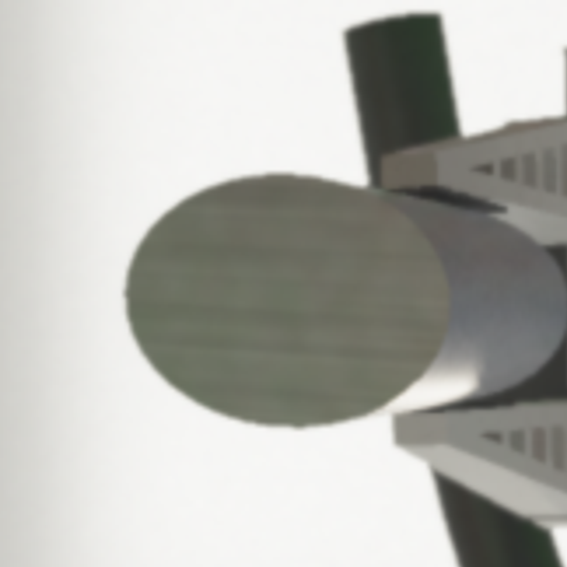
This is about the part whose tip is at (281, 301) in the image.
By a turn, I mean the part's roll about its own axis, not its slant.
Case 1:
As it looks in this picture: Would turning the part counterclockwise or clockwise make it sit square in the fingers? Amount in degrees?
counterclockwise, 6 degrees
